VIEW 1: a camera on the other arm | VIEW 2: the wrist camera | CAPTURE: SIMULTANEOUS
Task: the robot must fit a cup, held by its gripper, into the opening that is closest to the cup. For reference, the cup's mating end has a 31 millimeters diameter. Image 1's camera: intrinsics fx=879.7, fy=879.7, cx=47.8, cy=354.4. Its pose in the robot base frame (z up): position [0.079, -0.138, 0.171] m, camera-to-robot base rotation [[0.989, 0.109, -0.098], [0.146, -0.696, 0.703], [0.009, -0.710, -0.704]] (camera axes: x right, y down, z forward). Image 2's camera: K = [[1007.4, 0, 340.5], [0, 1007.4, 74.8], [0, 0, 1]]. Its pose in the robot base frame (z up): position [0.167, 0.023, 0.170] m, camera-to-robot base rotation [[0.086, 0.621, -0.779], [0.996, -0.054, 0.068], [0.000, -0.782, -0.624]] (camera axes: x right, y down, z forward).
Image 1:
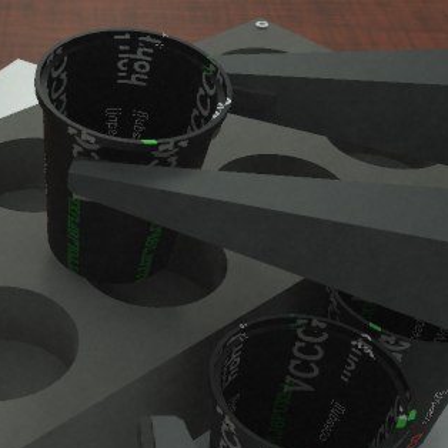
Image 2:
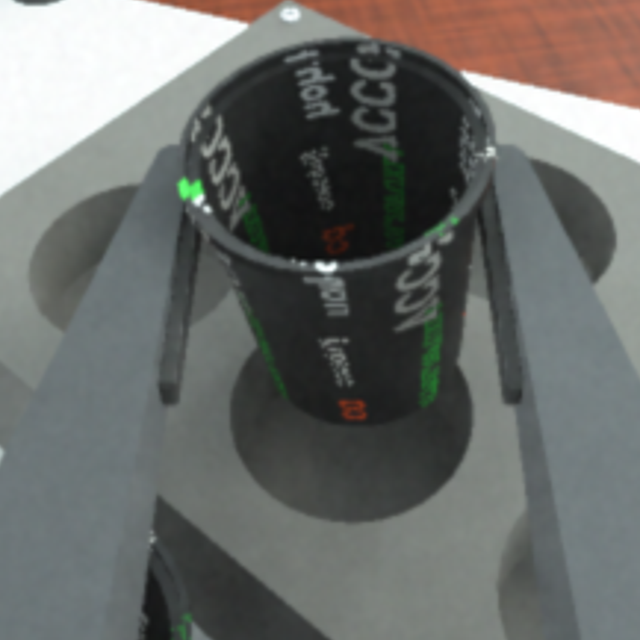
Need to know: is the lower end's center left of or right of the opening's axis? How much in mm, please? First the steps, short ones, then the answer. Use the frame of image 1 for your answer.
Lower end at (110, 237), opening at (152, 257)
Gap along the axis ≈ 2.9 mm
Pushed straight in, it lands at (110, 247)
Its miss has a component of 42.7 px left
Scale that way ≈ 4.11 px/mm
Offset = 42.7 / 4.11 = 10.4 mm
Final answer: Left, 10.4 mm
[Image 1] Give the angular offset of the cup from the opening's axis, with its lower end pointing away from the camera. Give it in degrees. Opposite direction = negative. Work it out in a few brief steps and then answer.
If it were straight, the cup would be seen about 53° from end-on
It's seen about 47° from end-on
Its back end leans 53 - 47 = 6° closer to the camera, so its lower end points farther from the camera
Final answer: 6
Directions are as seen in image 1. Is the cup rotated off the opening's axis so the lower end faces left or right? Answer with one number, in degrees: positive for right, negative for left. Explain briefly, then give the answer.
Lower end at (110, 237)
30 mm back along its center line: (125, 136)
If it were straight, that would be at (119, 127)
The difference has a component of 7.6 px right
At about 4.59 px/mm, that's 7.6 / 4.59 = 1.7 mm
Its back end leans asin(1.7 / 30) = 3° that way, so its lower end points left
Final answer: -3
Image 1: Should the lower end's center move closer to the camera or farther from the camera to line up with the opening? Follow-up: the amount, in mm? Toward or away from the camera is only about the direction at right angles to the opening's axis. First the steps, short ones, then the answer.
Image 1: lower end at (110, 237), opening at (152, 257)
Image 2: lower end at (362, 334), opening at (351, 405)
Let g be the gap along the axis, d the offset away from image 1's camera, and s the offset to the right in image 1
s ≈ -10.4 mm
In image 1 it looks 3.9 mm out along the axis: 0.79 g + 0.62 d + 0.02 s = 3.9
In image 2 it looks 1.6 mm across the axis (right is positive): 0.99 d + 0.13 s = 1.6
Solving: g = 2.9 mm, d = 3.0 mm
Final answer: Closer, 3.0 mm
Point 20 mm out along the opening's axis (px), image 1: (160, 188)
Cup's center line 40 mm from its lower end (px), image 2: (337, 160)
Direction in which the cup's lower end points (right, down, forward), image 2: [0.09, 0.74, 0.67]
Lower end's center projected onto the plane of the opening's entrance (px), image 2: (361, 345)
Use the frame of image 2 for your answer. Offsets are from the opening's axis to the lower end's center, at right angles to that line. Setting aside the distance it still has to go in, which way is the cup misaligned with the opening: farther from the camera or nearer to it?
Farther
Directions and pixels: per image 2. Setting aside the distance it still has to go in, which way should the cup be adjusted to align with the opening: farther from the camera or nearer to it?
Nearer
